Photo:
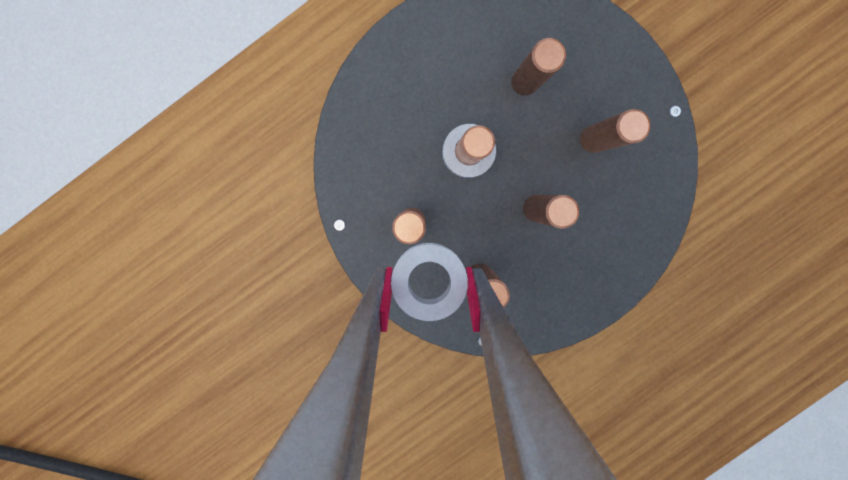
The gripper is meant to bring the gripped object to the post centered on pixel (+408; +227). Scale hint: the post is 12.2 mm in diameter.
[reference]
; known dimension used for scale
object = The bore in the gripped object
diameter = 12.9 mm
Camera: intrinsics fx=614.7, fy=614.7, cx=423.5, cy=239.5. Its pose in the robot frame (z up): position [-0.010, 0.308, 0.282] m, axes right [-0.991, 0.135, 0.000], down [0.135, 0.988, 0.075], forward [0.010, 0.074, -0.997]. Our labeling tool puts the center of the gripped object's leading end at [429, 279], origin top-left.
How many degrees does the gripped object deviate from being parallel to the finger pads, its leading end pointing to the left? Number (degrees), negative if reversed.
0
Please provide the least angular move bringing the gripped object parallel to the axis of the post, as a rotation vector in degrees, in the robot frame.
[-1, 0, 0]
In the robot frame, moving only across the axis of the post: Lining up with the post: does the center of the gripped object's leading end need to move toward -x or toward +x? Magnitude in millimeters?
+x, 5.1 mm
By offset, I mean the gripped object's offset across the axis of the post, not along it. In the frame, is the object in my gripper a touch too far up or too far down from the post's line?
down
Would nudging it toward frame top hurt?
No
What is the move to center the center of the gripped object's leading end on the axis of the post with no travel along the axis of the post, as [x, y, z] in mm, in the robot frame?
[5.1, -15.2, 0.0]
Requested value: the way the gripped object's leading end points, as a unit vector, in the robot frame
[0.00, 0.02, -1.00]
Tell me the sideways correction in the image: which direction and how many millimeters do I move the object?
Left, 7.1 mm
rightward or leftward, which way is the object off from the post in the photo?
rightward
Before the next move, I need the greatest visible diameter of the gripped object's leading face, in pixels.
72 px
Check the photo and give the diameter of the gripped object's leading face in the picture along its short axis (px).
71 px
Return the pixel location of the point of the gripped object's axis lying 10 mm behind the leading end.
[429, 282]
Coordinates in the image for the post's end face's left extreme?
[394, 227]
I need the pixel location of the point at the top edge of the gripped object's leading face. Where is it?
[429, 242]
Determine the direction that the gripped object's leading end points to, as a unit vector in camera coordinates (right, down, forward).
[0.00, -0.05, 1.00]
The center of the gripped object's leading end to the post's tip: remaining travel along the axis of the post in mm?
Can't tell exactly from nearly end-on: roughly 17 to 40 mm. A look from the side would settle it.
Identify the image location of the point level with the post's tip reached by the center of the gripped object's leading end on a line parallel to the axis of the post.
[428, 267]
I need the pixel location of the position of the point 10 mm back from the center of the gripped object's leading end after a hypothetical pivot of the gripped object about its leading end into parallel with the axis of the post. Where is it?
[429, 283]
